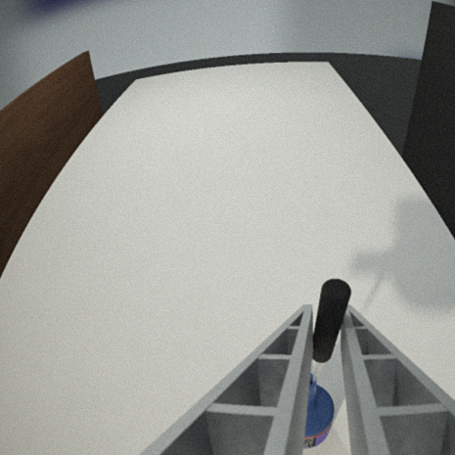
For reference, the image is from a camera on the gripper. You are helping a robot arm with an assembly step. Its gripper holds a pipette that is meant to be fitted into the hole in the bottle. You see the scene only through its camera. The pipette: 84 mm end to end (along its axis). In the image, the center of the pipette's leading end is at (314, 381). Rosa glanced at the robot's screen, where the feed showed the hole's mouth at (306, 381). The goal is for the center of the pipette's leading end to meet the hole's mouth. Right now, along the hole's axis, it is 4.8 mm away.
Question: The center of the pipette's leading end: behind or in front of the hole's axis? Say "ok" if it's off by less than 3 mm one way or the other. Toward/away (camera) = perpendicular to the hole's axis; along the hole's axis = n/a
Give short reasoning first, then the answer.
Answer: Bottom at (314, 381), hole at (306, 381)
Gap along the axis ≈ 4.8 mm
Pushed straight in, it lands at (313, 384)
Its miss has a component of 3.0 px toward the viewer
Scale that way ≈ 1.78 px/mm
Offset = 3.0 / 1.78 = 1.7 mm
=> ok

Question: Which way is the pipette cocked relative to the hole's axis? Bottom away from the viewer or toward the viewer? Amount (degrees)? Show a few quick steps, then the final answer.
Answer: If it were straight, the pipette would be seen about 23° from end-on
It's seen about 18° from end-on
Its upper end leans 23 - 18 = 5° toward the viewer, so its bottom points away from the viewer
=> Away, 5 degrees

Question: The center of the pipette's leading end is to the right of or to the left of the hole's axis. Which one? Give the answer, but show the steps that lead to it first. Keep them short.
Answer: Bottom at (314, 381), hole at (306, 381)
Gap along the axis ≈ 4.8 mm
Pushed straight in, it lands at (313, 384)
Its miss has a component of 7.6 px to the right
Scale that way ≈ 1.96 px/mm
Offset = 7.6 / 1.96 = 3.9 mm
=> Right

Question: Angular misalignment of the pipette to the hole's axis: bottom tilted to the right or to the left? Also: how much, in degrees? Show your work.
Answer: Bottom at (314, 381)
50 mm back along its center line: (324, 339)
If it were straight, that would be at (318, 330)
The difference has a component of 6.4 px to the right
At about 2.7 px/mm, that's 6.4 / 2.7 = 2.4 mm
Its upper end leans asin(2.4 / 50) = 3° that way, so its bottom points to the left
=> Left, 3 degrees
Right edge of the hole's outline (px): (312, 381)
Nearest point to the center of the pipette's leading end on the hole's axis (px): (306, 377)
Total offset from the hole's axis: 4.2 mm
